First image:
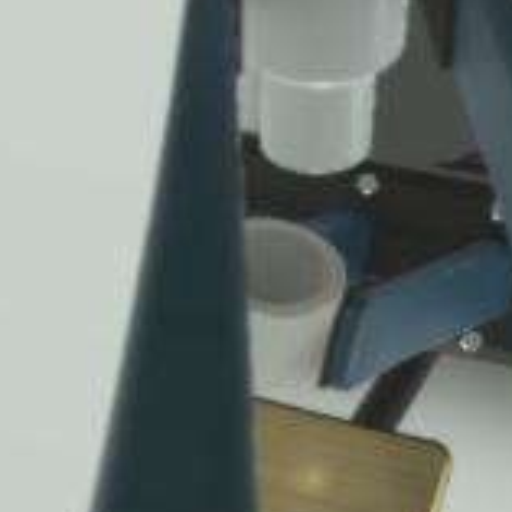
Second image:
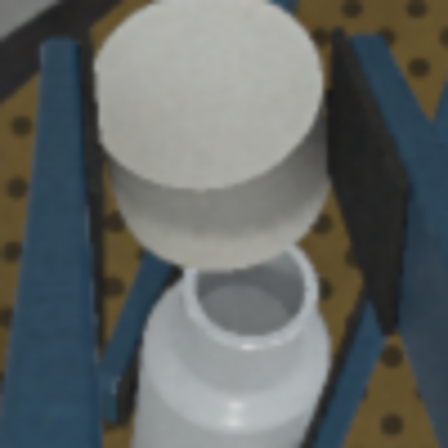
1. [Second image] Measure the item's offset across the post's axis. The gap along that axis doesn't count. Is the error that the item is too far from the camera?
Yes
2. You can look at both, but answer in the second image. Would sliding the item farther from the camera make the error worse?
Yes
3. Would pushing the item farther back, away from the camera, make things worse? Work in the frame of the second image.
Yes
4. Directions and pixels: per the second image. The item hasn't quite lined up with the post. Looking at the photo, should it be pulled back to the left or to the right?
It should be pulled back to the right.
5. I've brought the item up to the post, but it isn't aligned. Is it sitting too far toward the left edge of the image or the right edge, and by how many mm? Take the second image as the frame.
The left edge, 4.9 mm
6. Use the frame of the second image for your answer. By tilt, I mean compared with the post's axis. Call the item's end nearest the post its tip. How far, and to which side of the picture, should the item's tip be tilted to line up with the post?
10° to the left
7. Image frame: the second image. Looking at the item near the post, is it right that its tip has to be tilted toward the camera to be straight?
Yes
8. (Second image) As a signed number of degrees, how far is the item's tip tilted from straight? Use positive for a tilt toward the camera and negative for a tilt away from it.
-3°
